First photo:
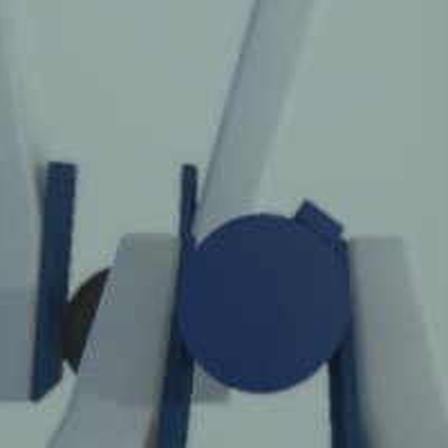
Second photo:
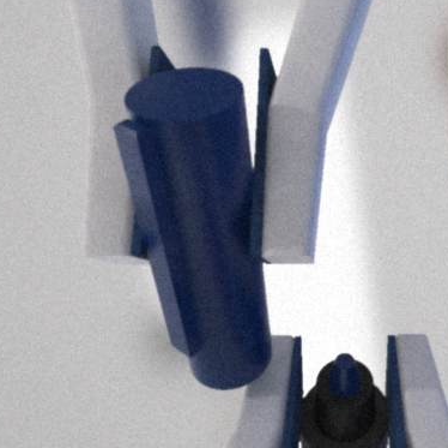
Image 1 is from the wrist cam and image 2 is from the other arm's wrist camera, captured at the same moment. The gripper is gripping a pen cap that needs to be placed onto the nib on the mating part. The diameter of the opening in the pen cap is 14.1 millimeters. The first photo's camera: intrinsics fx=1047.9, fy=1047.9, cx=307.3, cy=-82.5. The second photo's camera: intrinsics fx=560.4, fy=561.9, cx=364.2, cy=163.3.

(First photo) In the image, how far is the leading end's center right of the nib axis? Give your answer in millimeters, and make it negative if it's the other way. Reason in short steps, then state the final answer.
Leading end at [261, 333], nib at [107, 320]
Gap along the axis ≈ 0.2 mm
Pushed straight on, it lands at [261, 333]
Its miss has a component of 155.2 px right
Scale that way ≈ 6.99 px/mm
Offset = 155.2 / 6.99 = 22.2 mm
=> 22.2

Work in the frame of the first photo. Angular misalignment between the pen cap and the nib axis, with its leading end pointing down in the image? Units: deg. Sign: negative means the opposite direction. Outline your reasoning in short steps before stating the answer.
Leading end at [261, 333]
50 mm back along its center line: [262, 306]
If it were straight, that would be at [262, 306]
The difference has a component of 0.0 px up in the image
At about 10.62 px/mm, that's 0.0 / 10.62 = 0.0 mm
Its tail end leans asin(0.0 / 50) = 0° that way
=> 0

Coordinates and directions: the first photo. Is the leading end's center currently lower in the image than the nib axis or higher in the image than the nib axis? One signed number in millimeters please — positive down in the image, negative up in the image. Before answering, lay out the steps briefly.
Leading end at [261, 333], nib at [107, 320]
Gap along the axis ≈ 0.2 mm
Pushed straight on, it lands at [261, 333]
Its miss has a component of 12.6 px down in the image
Scale that way ≈ 7.47 px/mm
Offset = 12.6 / 7.47 = 1.7 mm
=> 1.7
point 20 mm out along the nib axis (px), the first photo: [86, 310]
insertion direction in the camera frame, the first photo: [-0.04, 0.41, 0.91]
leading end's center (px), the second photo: [231, 354]
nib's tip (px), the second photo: [344, 360]
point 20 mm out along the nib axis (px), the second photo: [345, 290]
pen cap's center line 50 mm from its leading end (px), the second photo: [193, 139]
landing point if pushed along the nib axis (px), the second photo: [231, 355]

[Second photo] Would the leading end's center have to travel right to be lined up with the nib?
yes

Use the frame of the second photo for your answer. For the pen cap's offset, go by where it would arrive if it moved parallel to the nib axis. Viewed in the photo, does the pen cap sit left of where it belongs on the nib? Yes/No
Yes
